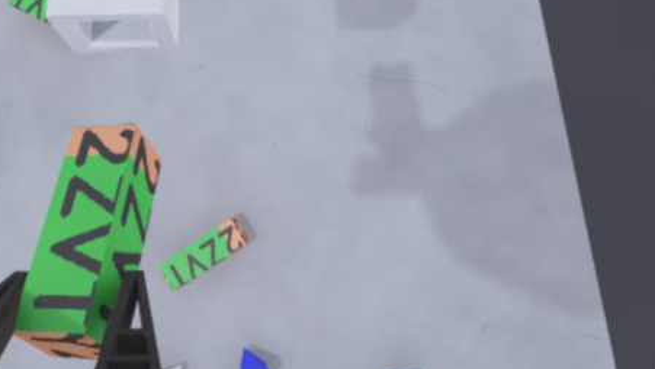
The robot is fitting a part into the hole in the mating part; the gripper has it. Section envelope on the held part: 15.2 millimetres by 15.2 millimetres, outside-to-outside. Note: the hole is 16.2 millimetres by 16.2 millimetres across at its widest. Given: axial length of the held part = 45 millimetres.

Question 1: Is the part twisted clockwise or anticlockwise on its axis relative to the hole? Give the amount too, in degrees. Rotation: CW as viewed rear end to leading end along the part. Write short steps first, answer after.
Across its leading end, its midline runs from (91, 143) to (147, 140)
Matched to the hole, that would run from (89, 138) to (149, 144)
So it's rolled about 15° anticlockwise
So: 15 deg anticlockwise

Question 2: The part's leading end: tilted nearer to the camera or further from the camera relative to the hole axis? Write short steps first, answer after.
If it were straight, the part would be seen about 80° from end-on
It's seen about 61° from end-on
Its rear end leans 80 - 61 = 19° nearer to the camera, so its leading end points further from the camera
So: Further

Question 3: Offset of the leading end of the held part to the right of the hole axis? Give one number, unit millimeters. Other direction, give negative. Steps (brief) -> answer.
Leading end at (119, 141), hole at (116, 34)
Gap along the axis ≈ 25.6 mm
Pushed straight in, it lands at (123, 34)
Its miss has a component of 7.1 px to the right
Scale that way ≈ 4.3 px/mm
Offset = 7.1 / 4.3 = 1.7 mm
So: 1.7

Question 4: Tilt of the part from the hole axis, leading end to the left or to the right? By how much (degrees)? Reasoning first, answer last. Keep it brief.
Leading end at (119, 141)
30 mm back along its center line: (85, 270)
If it were straight, that would be at (113, 280)
The difference has a component of 27.6 px to the left
At about 4.93 px/mm, that's 27.6 / 4.93 = 5.6 mm
Its rear end leans asin(5.6 / 30) = 11° that way, so its leading end points to the right
So: 11 deg right

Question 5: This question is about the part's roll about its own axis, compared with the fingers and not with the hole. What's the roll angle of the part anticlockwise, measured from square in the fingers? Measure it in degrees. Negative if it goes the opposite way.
16

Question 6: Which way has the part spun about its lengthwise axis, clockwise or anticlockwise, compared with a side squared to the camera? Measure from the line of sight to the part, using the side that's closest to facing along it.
Anticlockwise
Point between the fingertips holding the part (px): (80, 282)
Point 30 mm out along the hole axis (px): (111, 161)
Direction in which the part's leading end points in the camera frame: [0.12, -0.80, 0.58]
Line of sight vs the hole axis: 71 deg
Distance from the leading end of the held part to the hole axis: 1.7 mm
